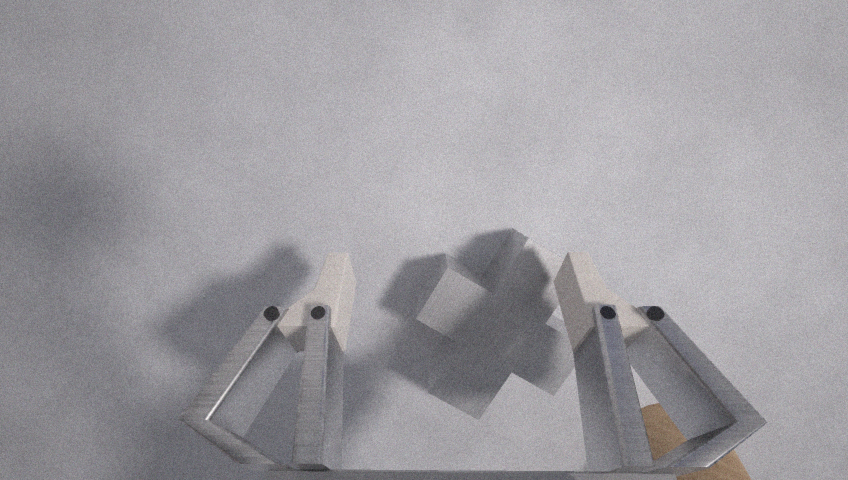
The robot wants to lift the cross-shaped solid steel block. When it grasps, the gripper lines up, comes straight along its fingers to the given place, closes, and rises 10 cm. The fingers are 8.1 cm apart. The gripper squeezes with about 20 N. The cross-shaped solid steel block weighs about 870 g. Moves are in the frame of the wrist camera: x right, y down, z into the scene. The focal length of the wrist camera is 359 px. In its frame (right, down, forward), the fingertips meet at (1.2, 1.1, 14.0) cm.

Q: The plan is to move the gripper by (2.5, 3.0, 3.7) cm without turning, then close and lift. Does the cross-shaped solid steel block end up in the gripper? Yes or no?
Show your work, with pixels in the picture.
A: Open fingertips: (417, 323) and (581, 323)
Their height above the table: 1.4 cm
Way in: clear.
The fingers overlap it by 3.0 cm from their tips.
Width at the pads: 7.2 cm
Once gripped, the pads press on it head-on.
Weight: about 870 g
Center of mass: (496, 320)
The pads can hold that.
Answer: Yes
